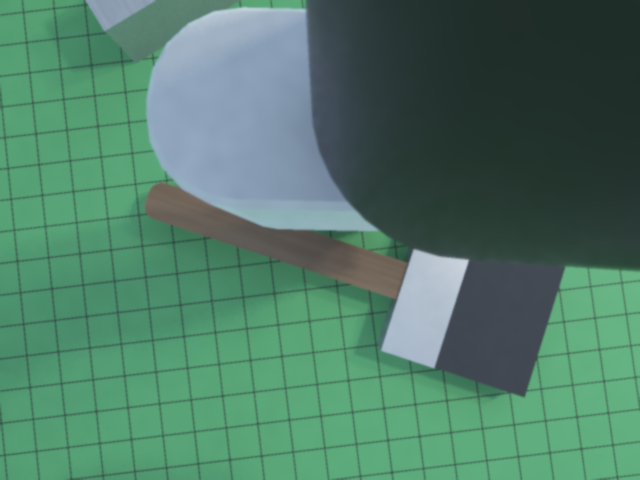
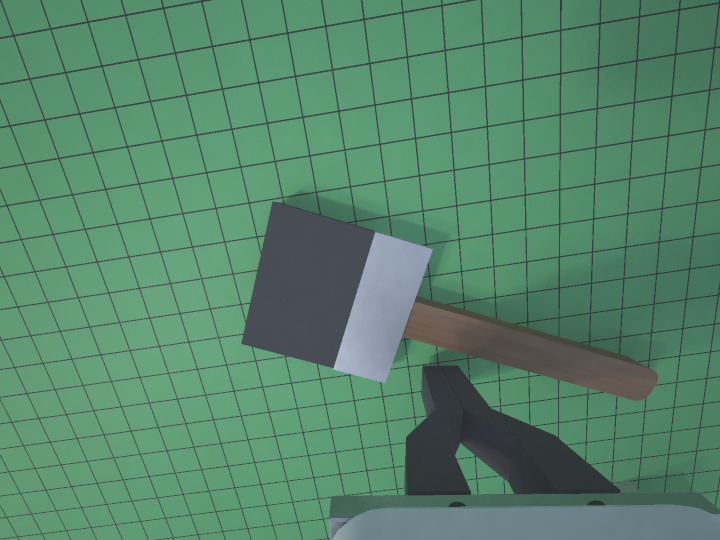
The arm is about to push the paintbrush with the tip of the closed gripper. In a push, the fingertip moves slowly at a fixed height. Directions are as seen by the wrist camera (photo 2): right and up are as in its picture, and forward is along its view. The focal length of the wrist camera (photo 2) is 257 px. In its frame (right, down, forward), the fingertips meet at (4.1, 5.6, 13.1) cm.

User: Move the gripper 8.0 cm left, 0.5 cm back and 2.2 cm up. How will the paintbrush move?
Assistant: It slides, and turns clockwise by about 30° (seen from above).
